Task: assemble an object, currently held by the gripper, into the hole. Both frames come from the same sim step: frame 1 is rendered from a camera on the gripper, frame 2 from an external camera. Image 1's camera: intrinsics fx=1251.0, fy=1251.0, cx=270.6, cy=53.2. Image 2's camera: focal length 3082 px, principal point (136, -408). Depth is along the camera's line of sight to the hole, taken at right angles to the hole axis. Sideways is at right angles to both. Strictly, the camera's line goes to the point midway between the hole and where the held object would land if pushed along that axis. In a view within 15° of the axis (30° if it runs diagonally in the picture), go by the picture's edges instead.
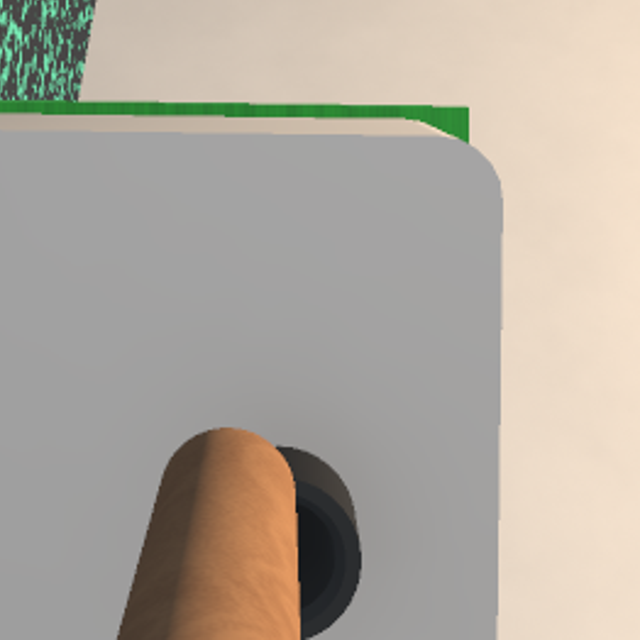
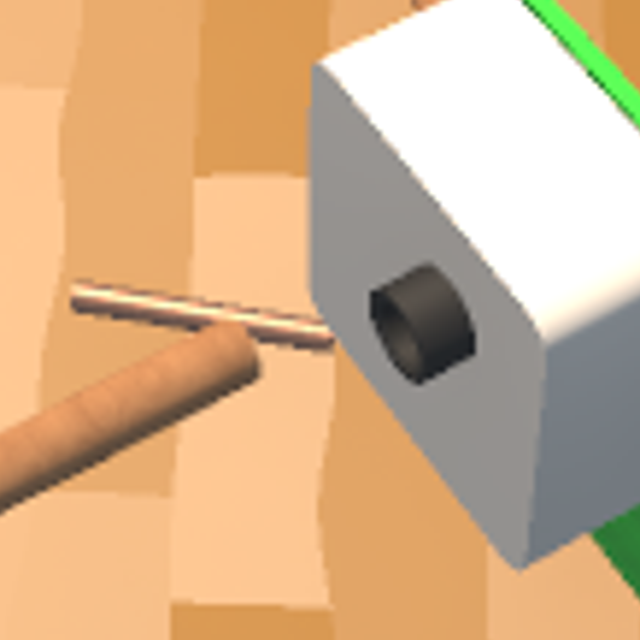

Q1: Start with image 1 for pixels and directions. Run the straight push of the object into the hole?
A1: Not yet. Move the object 6.2 mm right and 17.0 mm away from the camera. Then push it straight in.
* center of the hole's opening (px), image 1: (278, 560)
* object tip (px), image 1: (227, 495)
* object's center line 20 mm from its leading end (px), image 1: (217, 575)
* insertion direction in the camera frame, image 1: [0.01, 0.00, 1.00]
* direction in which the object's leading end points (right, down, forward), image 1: [0.01, 0.00, 1.00]
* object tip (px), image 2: (243, 348)
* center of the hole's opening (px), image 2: (396, 336)
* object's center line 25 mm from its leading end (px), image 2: (139, 401)
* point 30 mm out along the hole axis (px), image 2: (272, 402)
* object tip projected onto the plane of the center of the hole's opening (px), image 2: (350, 293)
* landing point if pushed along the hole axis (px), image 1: (236, 422)
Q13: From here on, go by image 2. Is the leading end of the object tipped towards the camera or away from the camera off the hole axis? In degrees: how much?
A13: 0.0°
